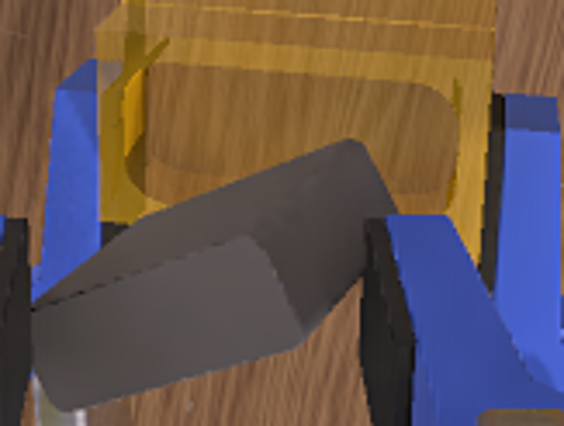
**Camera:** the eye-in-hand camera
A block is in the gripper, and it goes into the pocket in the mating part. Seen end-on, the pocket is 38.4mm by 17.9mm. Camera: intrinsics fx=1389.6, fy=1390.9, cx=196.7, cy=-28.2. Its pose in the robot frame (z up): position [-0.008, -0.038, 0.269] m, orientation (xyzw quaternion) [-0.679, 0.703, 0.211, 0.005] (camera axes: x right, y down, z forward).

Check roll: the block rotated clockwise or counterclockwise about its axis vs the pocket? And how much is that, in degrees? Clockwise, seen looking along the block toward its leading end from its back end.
counterclockwise, 32°
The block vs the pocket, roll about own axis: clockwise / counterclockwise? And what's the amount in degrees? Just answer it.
counterclockwise, 32°
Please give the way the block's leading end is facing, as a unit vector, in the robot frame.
[-0.02, -0.21, -0.98]
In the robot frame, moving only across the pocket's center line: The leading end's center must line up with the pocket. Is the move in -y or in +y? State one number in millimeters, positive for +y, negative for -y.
0
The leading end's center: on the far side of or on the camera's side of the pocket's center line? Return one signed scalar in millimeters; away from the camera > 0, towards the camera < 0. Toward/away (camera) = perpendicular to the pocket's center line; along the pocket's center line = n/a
2
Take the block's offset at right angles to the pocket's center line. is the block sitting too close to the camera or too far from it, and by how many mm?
too far from the camera, 2 mm
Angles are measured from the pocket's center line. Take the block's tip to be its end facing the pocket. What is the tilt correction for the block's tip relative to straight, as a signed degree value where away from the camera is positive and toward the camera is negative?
+6°
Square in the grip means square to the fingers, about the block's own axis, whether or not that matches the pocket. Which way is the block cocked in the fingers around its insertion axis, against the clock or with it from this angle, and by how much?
Against the clock, 32°
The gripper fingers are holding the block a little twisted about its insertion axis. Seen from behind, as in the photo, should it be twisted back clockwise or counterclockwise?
Clockwise
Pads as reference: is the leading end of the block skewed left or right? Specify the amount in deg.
right, 29°
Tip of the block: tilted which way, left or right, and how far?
16° to the right
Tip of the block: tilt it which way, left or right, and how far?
16° to the left
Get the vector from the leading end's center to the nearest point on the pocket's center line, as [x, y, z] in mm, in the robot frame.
[2.3, -0.3, 0.0]
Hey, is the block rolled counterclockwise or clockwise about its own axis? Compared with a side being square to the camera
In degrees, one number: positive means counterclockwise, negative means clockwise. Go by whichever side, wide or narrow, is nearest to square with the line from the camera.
-18
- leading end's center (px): (261, 225)
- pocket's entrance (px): (286, 145)
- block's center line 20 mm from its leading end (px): (164, 316)
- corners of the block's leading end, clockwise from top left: (130, 221), (359, 132), (410, 231), (175, 308)
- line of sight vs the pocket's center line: 25°
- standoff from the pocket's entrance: 16 mm
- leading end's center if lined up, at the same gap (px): (263, 205)
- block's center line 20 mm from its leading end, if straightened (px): (224, 326)
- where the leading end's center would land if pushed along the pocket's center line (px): (285, 163)
